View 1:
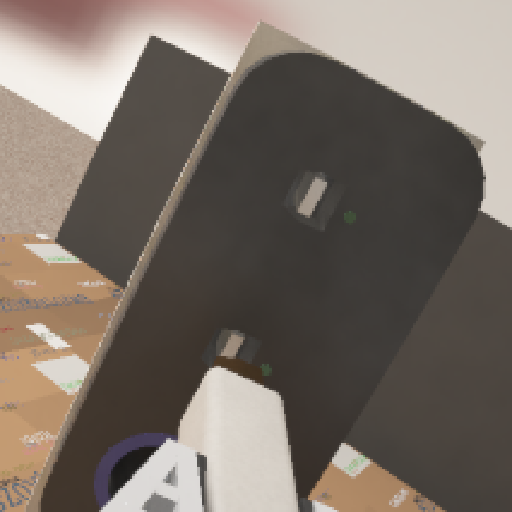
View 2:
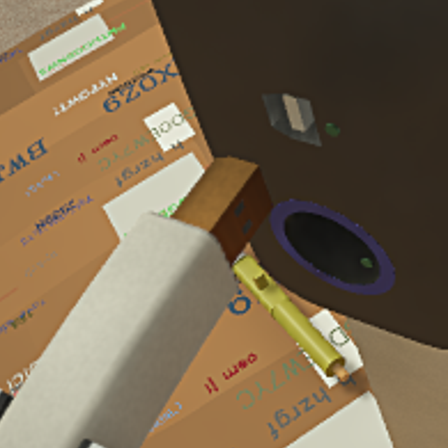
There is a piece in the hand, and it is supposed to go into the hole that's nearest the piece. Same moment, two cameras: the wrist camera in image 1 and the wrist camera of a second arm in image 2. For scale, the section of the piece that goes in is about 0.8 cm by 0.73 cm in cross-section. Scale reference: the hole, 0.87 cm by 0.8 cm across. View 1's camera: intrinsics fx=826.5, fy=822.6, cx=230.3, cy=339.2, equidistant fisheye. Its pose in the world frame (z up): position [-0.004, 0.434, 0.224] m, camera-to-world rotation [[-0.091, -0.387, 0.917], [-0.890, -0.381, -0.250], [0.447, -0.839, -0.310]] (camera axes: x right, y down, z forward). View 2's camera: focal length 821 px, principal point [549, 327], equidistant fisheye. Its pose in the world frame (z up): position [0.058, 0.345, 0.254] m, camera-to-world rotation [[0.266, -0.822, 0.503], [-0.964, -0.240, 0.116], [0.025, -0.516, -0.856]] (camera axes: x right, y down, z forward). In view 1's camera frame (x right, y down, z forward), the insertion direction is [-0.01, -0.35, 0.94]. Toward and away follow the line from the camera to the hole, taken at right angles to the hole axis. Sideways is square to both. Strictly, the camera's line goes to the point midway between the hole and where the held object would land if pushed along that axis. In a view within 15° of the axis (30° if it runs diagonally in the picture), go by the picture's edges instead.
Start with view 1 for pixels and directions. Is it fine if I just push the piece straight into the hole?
Yes. It's lined up and straight, so slide it straight in.
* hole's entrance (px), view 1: [229, 353]
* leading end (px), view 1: [230, 380]
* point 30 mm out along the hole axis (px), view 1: [231, 433]
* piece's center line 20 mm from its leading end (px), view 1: [231, 438]
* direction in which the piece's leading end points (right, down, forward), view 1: [-0.01, -0.35, 0.94]
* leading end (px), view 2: [244, 177]
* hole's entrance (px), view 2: [290, 117]
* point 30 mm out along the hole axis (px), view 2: [163, 290]
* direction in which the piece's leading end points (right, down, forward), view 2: [0.35, -0.80, 0.49]
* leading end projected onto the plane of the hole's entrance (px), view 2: [290, 117]
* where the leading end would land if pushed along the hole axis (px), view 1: [229, 353]

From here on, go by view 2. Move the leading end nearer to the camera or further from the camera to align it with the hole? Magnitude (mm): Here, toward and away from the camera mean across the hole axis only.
0 mm
